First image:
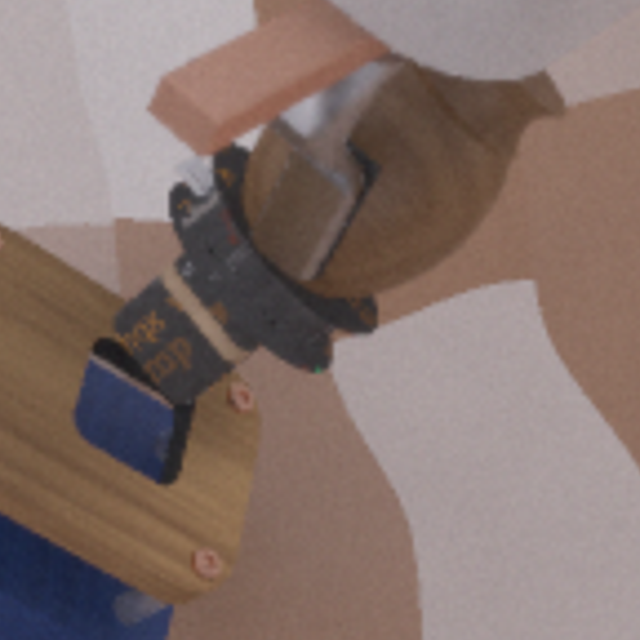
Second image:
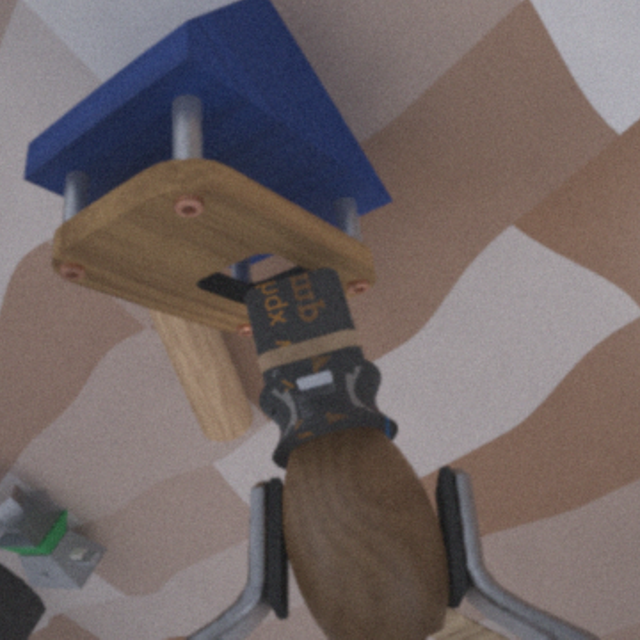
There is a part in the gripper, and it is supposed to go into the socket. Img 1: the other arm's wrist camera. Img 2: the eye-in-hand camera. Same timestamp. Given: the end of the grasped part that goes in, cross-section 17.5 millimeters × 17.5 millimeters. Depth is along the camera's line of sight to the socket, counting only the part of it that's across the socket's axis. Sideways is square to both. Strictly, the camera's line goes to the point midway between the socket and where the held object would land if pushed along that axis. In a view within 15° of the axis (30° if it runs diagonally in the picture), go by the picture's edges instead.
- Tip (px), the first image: (168, 347)
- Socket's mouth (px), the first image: (135, 410)
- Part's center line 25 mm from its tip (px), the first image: (274, 256)
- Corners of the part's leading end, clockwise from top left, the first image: (107, 323), (161, 288), (228, 370), (177, 410)
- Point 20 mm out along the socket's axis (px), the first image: (215, 355)
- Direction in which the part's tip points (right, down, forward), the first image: [-0.62, 0.56, 0.55]
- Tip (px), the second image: (295, 297)
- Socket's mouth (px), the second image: (258, 282)
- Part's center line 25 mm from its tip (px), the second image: (329, 421)
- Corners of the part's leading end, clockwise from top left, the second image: (243, 289), (333, 264), (341, 304), (260, 326)
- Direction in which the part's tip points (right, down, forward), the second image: [-0.26, -0.80, 0.55]
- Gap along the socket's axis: 6.4 mm
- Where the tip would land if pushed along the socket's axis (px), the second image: (291, 266)
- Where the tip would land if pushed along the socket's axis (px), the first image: (144, 365)

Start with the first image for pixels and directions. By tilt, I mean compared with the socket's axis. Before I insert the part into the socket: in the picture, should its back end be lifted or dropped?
Dropped

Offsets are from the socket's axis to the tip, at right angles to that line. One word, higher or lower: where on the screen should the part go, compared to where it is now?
lower

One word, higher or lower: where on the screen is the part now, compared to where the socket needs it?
higher

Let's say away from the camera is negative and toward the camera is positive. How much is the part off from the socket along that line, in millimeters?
-7.1 mm

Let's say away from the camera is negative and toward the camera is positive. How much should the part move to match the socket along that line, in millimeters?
+7.1 mm

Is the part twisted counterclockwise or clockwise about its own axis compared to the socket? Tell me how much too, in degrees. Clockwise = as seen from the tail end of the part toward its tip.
31° clockwise

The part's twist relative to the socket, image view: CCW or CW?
CW

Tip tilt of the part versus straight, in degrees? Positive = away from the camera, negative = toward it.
-8°

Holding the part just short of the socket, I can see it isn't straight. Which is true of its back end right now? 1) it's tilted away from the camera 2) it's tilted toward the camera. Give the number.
1

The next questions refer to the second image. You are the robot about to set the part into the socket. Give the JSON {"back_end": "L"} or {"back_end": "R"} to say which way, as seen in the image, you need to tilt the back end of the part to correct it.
{"back_end": "L"}

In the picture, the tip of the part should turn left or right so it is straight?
right

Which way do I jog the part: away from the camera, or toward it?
away

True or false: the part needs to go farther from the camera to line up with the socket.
True
